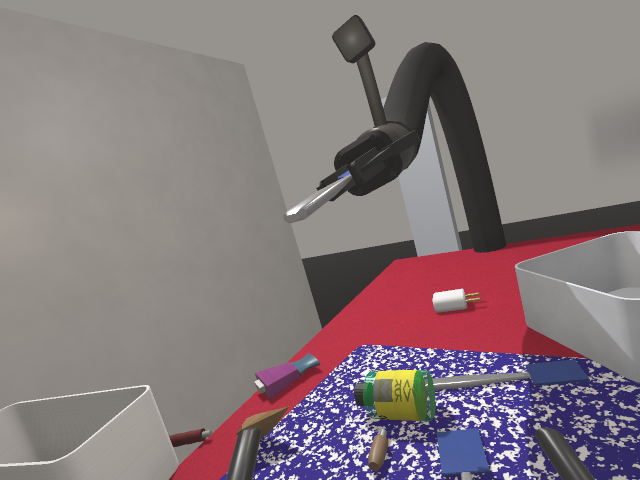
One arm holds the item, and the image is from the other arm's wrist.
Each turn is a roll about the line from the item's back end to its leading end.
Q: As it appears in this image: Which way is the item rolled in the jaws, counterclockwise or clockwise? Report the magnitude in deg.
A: clockwise, 13°

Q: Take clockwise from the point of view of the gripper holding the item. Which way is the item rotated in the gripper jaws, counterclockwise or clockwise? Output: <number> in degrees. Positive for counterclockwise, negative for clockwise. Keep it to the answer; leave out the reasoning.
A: 13
